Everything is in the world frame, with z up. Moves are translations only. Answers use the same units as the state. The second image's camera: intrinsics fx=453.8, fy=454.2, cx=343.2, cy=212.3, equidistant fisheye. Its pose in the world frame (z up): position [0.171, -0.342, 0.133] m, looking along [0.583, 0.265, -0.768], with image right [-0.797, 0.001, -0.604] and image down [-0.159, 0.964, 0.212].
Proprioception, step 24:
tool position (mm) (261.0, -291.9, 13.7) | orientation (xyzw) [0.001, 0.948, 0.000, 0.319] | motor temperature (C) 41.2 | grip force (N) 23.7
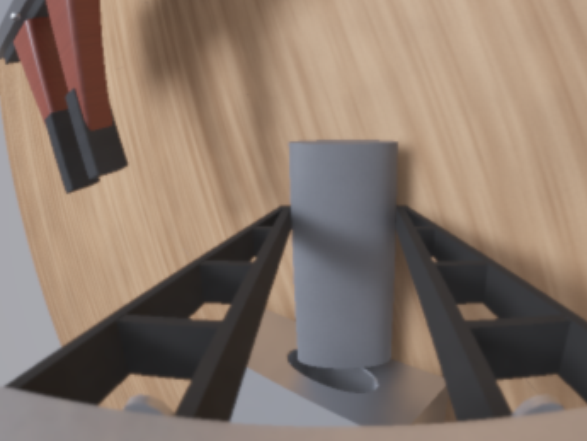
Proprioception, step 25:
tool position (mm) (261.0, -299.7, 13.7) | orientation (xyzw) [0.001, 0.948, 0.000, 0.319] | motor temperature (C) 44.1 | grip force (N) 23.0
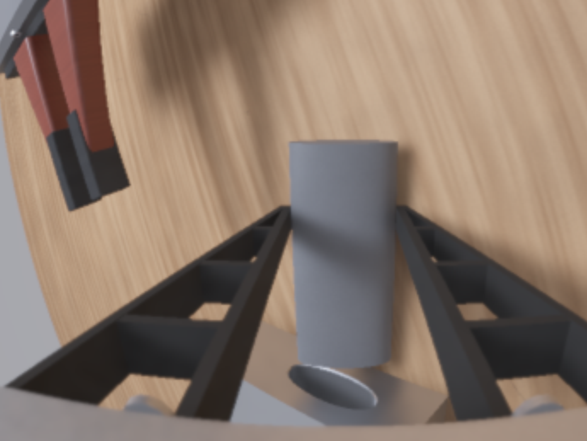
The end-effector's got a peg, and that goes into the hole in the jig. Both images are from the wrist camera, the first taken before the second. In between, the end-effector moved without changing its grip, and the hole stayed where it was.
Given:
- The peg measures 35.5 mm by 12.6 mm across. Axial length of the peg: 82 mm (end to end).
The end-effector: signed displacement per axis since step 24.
(0.0, -7.8, 0.0)
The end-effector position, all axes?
(261.0, -299.7, 13.7)
